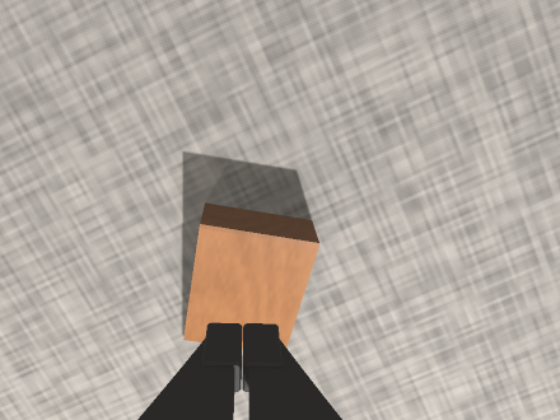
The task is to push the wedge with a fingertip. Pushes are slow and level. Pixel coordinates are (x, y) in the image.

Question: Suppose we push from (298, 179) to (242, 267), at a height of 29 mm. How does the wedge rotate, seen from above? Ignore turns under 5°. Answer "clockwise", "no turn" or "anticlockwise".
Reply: anticlockwise
